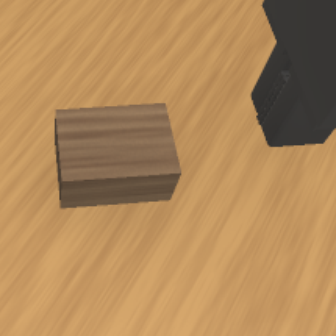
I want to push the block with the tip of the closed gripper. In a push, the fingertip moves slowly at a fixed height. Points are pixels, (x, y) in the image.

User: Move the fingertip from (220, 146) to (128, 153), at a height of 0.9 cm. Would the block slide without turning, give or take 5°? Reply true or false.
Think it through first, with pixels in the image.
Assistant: In the image, it goes mostly left.
The center of mass is at (113, 155).
The push's line passes through the center of mass.
Pushing left, through the center of mass, slides it with almost no turn.
Answer: true
